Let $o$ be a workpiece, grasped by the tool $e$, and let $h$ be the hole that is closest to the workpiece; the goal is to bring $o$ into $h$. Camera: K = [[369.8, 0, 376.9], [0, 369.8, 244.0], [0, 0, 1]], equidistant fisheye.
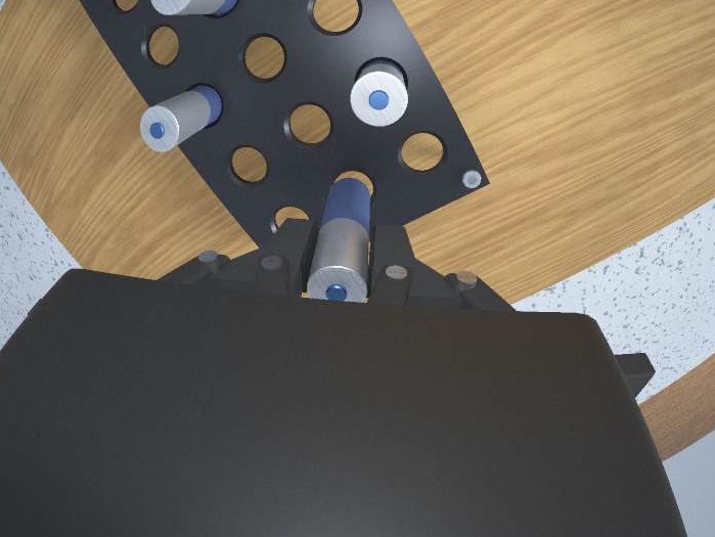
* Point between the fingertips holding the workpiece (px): [344, 236]
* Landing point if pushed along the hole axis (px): [351, 188]
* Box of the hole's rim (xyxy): [332, 172, 372, 208]
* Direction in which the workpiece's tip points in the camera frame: [0.00, -0.55, 0.83]
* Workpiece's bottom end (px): [349, 196]
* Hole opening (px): [352, 191]
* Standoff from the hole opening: 6 mm
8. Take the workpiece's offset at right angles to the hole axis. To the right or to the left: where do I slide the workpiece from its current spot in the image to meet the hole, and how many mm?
To the right, 1 mm
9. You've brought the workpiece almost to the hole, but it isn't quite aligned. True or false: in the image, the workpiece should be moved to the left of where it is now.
False
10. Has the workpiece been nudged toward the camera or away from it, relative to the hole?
Toward it
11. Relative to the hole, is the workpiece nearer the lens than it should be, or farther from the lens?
Nearer
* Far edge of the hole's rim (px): [349, 208]
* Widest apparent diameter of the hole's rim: 40 px
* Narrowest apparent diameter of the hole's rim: 36 px
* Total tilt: 2°
